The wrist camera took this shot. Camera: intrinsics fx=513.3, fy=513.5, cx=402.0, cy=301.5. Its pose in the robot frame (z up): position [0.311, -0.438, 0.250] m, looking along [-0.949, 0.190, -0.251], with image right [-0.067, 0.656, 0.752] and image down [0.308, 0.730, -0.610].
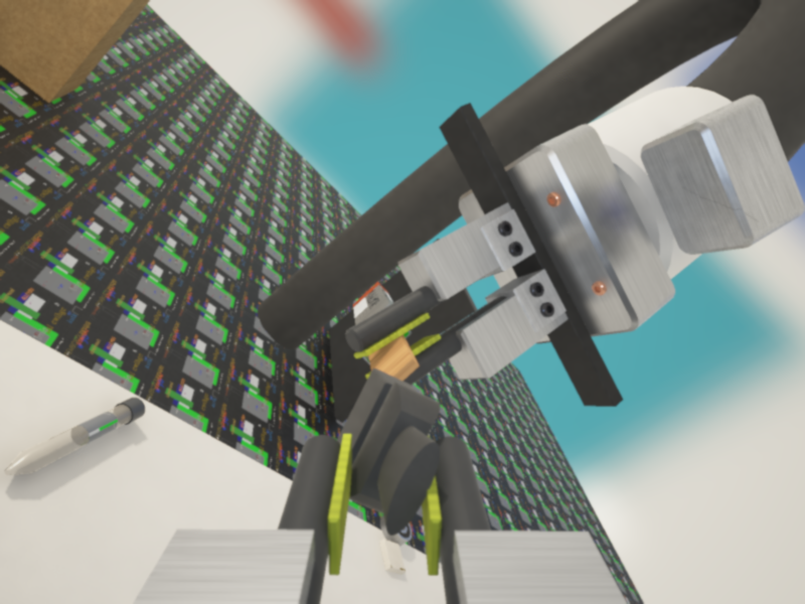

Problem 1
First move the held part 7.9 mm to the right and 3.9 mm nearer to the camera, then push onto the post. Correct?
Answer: Not yet. Tilt the held part's back end 6.4° to the left and 4.5° further from the camera, pivoting on its leading end. Turn it 19.6° clockwise, as seen from its back end. Then make that move, and slide it straight on.
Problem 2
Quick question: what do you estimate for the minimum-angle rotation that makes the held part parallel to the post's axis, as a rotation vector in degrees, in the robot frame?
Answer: [0, 8, 1]
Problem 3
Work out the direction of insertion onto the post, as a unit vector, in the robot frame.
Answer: [-0.97, 0.00, -0.24]
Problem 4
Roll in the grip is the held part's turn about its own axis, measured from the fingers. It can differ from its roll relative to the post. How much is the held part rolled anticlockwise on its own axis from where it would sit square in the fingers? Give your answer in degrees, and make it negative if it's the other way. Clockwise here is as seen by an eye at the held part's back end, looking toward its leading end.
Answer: -26.1
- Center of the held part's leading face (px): (373, 415)
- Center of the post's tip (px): (397, 379)
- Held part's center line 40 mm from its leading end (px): (408, 480)
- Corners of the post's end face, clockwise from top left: (375, 392), (412, 358), (419, 365), (382, 399)
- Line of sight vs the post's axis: 18.5°
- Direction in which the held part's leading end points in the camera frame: [-0.20, -0.05, 0.98]
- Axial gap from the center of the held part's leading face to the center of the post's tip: 10.5 mm
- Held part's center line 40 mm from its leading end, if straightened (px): (386, 505)
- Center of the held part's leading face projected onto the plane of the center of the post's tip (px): (371, 400)
